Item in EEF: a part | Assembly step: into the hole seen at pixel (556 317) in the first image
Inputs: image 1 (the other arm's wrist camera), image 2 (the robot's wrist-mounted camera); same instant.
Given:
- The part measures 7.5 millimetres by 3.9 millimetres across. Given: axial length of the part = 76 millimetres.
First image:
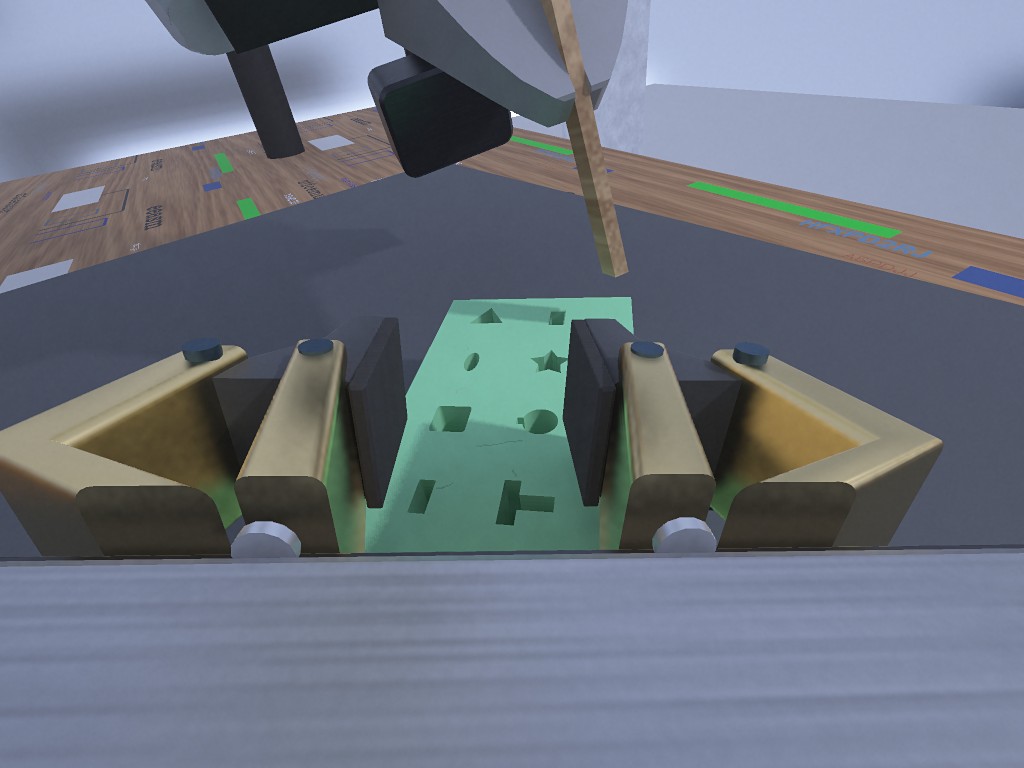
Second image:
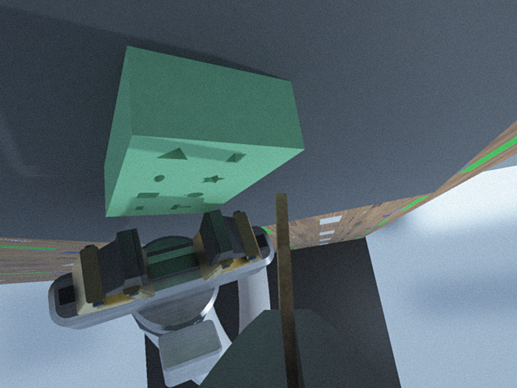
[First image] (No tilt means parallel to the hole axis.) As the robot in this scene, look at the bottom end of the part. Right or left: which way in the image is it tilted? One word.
right
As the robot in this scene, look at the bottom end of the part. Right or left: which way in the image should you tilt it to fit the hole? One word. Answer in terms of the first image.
left
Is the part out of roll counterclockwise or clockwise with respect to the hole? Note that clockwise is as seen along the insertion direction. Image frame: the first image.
counterclockwise
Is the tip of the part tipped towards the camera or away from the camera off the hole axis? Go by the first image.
towards
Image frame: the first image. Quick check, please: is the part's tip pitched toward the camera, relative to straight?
Yes
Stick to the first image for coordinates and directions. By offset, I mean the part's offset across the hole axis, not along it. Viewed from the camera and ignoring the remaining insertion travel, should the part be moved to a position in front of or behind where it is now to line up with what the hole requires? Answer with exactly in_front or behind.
behind
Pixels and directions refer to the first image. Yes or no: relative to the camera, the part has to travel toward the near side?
No
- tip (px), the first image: [615, 272]
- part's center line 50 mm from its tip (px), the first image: [565, 58]
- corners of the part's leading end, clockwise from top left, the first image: [602, 272], [614, 267], [628, 271], [615, 277]
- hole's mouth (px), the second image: [235, 158]
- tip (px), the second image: [280, 198]
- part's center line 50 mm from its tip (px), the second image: [288, 355]
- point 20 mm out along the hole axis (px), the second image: [243, 215]
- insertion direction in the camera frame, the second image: [-0.15, -0.96, 0.24]
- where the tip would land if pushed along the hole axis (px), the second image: [274, 161]
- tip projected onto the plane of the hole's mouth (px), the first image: [613, 317]
